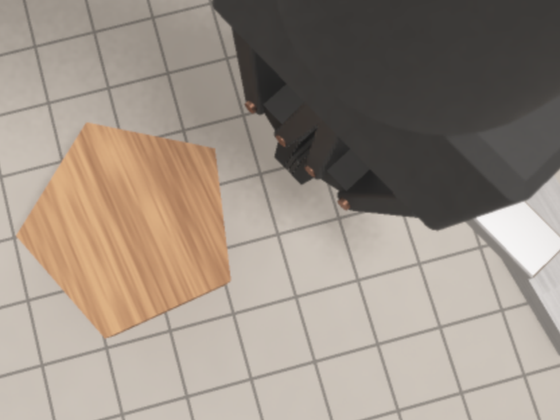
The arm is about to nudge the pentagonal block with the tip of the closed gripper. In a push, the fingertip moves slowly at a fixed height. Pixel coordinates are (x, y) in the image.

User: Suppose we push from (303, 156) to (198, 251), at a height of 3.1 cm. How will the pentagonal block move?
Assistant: It slides, and turns clockwise by about 20° (seen from above).
